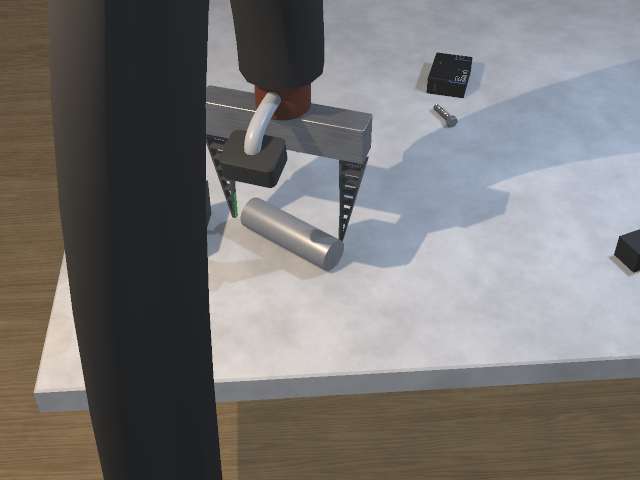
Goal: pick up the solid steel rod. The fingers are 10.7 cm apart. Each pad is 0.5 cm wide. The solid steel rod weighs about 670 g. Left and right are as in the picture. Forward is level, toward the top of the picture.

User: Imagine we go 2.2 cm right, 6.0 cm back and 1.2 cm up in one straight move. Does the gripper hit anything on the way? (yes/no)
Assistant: yes
